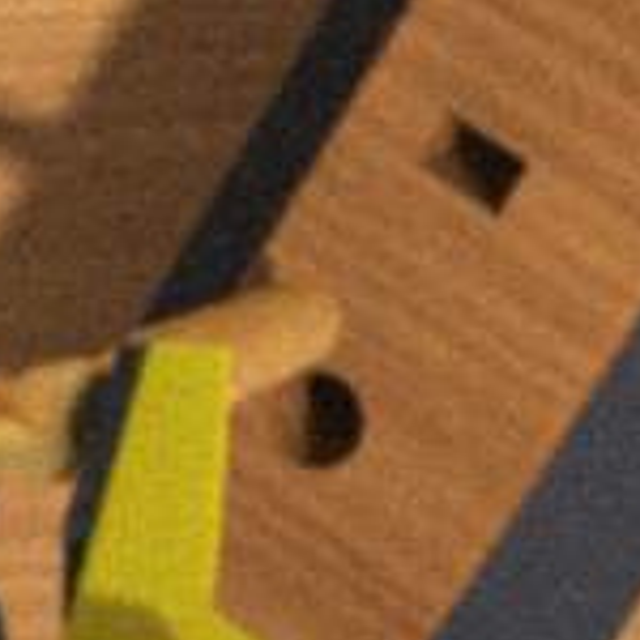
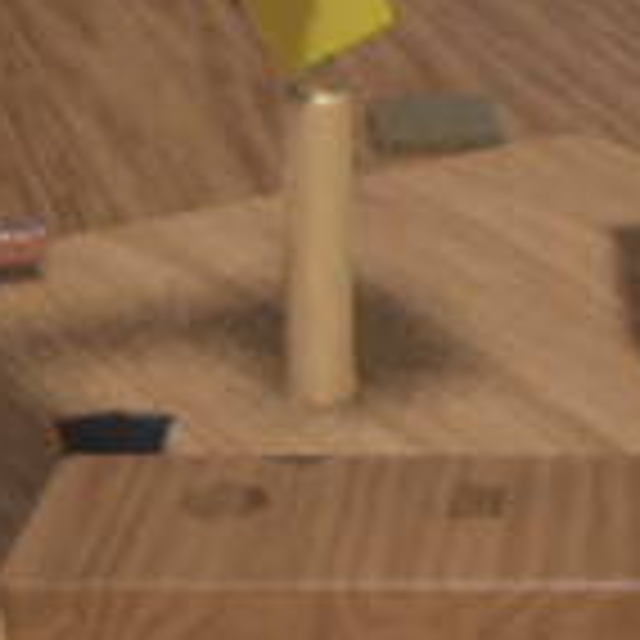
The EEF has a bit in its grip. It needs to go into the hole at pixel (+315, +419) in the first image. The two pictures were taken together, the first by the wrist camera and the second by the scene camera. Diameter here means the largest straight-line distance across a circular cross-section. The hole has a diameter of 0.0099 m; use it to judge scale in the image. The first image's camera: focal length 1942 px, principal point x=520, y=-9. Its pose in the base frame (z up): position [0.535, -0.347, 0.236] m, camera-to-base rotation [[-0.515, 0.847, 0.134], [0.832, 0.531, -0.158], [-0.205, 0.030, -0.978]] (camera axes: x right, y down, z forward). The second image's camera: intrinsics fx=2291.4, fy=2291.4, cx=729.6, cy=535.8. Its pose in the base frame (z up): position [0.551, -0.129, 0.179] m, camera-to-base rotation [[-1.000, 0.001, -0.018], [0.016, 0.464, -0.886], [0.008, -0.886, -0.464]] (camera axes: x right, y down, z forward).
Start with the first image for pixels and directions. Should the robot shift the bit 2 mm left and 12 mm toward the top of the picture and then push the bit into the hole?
No. That move goes the wrong way. Tilt the bit's back end 4 degrees toward the bottom of the picture, pivoting on its leading end. Move the bit 2 mm left and 12 mm toward the bottom of the picture. Then slide it straight in.
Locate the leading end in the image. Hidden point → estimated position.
x=301, y=320
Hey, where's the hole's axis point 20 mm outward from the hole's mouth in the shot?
x=244, y=476
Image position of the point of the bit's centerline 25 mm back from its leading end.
x=203, y=361
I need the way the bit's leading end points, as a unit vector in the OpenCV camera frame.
[0.19, 0.04, 0.98]
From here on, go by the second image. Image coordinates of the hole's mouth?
x=224, y=501
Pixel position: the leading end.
x=319, y=398
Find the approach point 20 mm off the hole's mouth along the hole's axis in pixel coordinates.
x=207, y=344
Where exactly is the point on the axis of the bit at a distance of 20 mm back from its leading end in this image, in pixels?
x=318, y=235
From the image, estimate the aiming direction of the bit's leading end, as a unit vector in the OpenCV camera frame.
[-0.07, 0.90, 0.44]
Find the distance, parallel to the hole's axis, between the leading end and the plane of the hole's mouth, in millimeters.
11 mm
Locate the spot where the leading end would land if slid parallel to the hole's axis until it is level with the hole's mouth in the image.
x=326, y=484
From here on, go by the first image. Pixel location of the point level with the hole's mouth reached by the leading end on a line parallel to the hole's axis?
x=338, y=297
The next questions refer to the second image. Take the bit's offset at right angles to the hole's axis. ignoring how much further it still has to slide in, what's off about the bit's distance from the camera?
it's too far
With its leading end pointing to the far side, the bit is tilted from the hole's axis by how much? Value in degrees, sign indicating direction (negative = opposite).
-1
